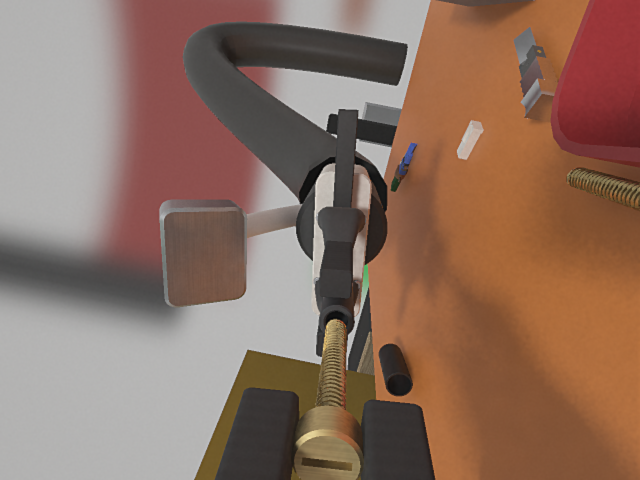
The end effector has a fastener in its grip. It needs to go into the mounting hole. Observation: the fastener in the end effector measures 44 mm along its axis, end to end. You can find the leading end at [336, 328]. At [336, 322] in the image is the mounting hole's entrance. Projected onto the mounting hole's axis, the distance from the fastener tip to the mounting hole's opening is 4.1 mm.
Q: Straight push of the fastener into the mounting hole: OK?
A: Yes. It's lined up and straight, so guide it straight in.
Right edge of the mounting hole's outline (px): [347, 323]
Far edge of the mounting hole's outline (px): [335, 332]
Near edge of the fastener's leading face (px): [336, 319]
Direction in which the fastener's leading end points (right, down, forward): [0.08, -0.20, 0.98]
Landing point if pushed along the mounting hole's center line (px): [336, 321]
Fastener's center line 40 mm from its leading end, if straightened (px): [328, 440]
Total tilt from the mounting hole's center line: 0 degrees
